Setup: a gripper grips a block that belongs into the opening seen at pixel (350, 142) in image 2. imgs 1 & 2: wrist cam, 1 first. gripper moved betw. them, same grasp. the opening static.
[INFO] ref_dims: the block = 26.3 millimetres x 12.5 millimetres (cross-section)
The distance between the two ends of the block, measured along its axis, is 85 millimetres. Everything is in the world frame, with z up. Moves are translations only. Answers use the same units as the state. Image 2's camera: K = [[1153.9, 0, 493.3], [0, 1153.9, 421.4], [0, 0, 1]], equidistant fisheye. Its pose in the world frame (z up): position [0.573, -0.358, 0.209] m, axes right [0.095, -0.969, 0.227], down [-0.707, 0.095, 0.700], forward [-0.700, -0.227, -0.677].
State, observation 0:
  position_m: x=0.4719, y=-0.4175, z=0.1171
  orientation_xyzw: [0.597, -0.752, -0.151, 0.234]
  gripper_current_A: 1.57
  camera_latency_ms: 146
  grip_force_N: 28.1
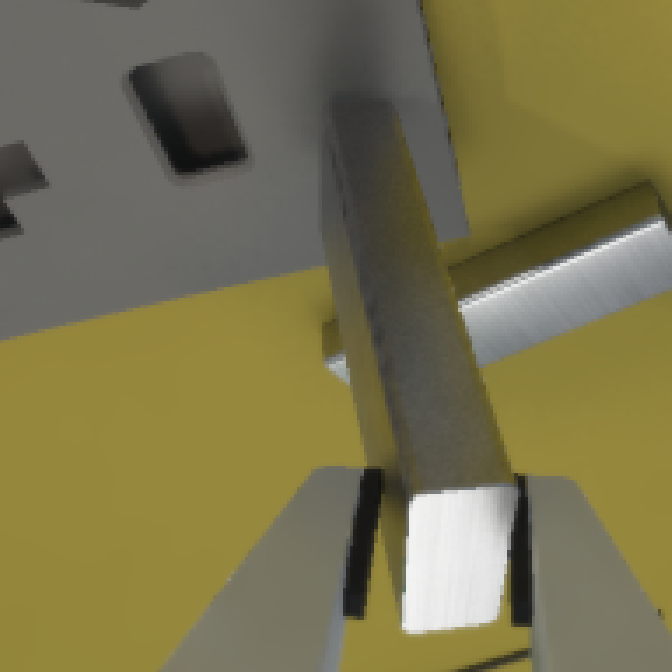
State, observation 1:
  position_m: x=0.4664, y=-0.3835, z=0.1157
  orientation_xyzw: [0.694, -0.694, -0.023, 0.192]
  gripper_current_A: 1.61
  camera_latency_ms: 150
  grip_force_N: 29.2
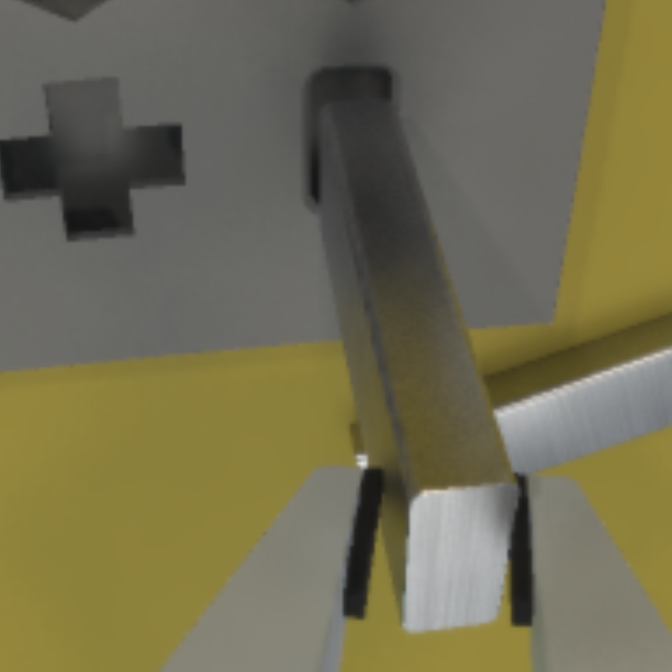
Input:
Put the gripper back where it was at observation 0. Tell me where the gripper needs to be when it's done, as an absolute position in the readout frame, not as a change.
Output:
x=0.4719, y=-0.4175, z=0.1171

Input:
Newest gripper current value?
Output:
1.61 A

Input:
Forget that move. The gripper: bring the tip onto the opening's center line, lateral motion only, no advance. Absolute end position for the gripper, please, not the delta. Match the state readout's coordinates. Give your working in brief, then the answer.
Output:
Now at x=0.4664, y=-0.3835, z=0.1157
Move by x=0.0006, y=0.0000, z=0.0000
x: 0.4664 + 0.0006 = 0.4670
y: -0.3835 + 0.0000 = -0.3835
z: 0.1157 + 0.0000 = 0.1157
So: x=0.4670, y=-0.3835, z=0.1157
